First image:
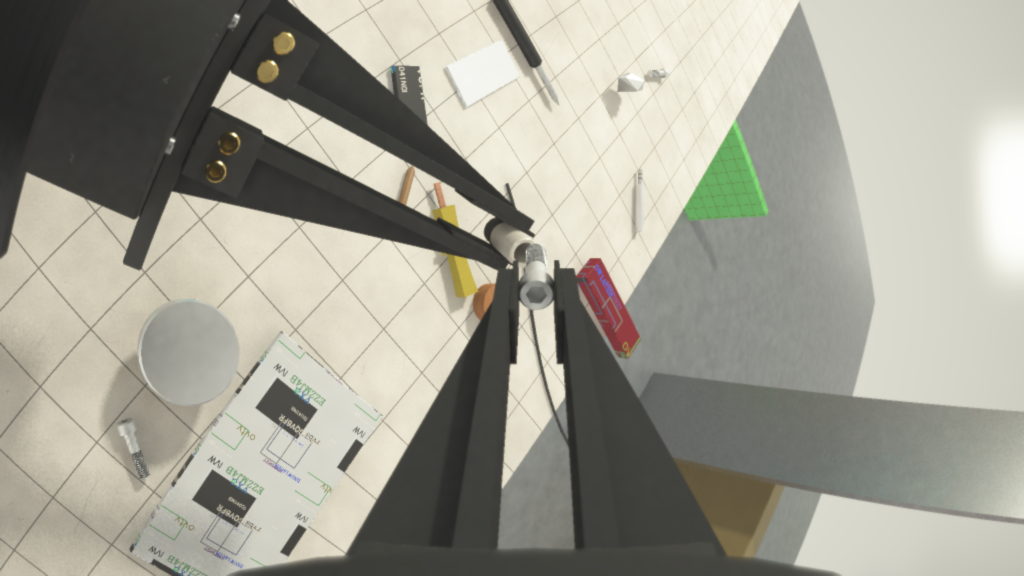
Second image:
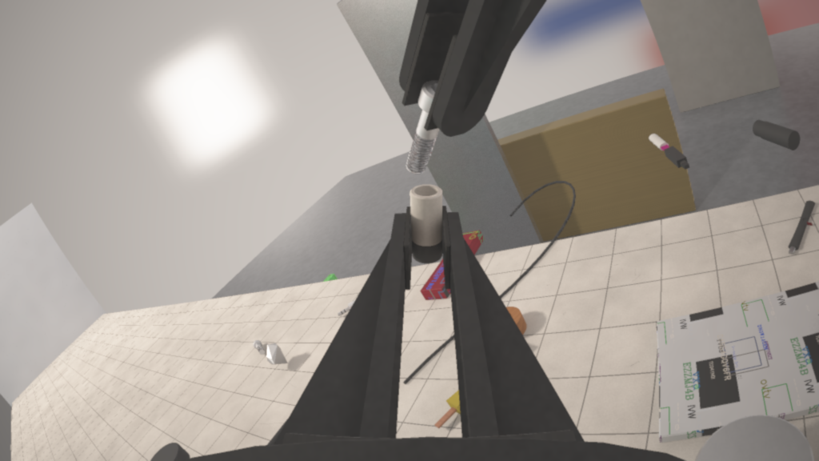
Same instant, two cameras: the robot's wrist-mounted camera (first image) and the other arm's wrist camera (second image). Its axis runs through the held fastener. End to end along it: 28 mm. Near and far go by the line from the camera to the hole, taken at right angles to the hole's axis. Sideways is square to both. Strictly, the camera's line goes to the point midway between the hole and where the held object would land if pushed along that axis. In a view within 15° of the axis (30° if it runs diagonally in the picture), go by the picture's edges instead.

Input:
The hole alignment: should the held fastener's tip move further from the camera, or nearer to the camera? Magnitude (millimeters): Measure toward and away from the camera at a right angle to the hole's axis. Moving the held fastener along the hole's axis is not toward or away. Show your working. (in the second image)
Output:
The second image: tip at (415, 167), hole at (426, 190)
The first image: tip at (536, 251), hole at (524, 253)
Let g be the gap along the axis, d the offset away from the second image's camera, and s the offset to the right in the second image
s ≈ -3.0 mm
In the second image it looks 6.8 mm out along the axis: 0.9 g + 0.45 d + 0.01 s = 6.8
In the first image it looks 2.3 mm out along the axis: 0.53 g + 0.84 d + 0.15 s = 2.3
Solving: g = 8.7 mm, d = -2.2 mm
Answer: 2.2 mm further
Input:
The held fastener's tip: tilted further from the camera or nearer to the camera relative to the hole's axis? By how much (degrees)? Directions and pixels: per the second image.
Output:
20° further
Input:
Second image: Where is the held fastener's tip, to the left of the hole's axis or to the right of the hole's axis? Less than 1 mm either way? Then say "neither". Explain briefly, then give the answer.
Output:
Tip at (415, 167), hole at (426, 190)
Gap along the axis ≈ 8.8 mm
Pushed straight in, it lands at (416, 194)
Its miss has a component of 9.8 px to the left
Scale that way ≈ 3.3 px/mm
Offset = 9.8 / 3.3 = 3.0 mm
Answer: left
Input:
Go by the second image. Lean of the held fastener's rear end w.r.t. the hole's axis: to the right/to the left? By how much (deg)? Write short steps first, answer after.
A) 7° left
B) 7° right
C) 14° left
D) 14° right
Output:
Tip at (415, 167)
10 mm back along its center line: (423, 142)
If it were straight, that would be at (414, 135)
The difference has a component of 9.1 px to the right
At about 3.59 px/mm, that's 9.1 / 3.59 = 2.5 mm
Its rear end leans asin(2.5 / 10) = 14° that way, so its tip points to the left
Answer: D
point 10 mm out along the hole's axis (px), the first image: (538, 264)
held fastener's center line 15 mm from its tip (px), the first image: (536, 273)
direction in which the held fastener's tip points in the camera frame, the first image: [0.04, -0.45, 0.89]
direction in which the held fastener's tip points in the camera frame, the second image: [-0.22, 0.60, 0.77]
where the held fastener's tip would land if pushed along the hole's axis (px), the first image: (524, 242)
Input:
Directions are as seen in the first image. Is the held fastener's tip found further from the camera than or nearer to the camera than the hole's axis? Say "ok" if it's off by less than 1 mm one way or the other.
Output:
nearer
